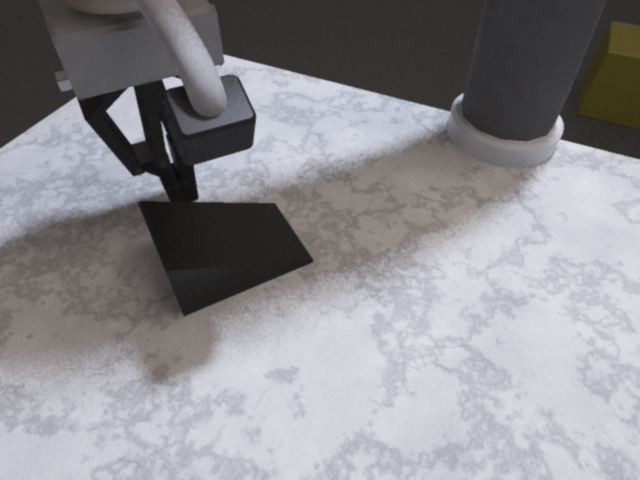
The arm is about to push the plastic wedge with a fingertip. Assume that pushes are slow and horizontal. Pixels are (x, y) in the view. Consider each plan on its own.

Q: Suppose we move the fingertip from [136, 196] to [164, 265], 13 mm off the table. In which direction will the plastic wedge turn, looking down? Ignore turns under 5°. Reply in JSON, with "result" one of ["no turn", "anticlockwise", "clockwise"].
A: {"result": "anticlockwise"}

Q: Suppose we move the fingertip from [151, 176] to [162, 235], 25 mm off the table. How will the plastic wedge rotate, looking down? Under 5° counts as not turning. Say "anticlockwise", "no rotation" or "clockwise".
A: anticlockwise

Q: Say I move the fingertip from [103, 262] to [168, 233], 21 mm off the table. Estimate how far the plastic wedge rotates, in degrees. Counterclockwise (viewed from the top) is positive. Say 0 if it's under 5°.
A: -12

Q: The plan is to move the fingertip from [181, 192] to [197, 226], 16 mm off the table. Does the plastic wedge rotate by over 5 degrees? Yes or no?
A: No

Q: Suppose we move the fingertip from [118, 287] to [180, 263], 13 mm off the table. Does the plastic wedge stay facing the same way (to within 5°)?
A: Yes.

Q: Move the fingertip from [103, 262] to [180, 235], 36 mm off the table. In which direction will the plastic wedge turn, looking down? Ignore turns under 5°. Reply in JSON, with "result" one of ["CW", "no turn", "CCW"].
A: {"result": "no turn"}

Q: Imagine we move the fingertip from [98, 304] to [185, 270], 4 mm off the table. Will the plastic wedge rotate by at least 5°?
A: No

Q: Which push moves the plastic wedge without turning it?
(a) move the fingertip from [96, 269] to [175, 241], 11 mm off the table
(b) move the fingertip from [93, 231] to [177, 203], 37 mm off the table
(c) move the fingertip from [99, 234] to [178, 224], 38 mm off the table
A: (c)

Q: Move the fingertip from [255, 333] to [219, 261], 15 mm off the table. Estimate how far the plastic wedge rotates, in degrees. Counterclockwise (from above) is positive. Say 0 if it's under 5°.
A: 0
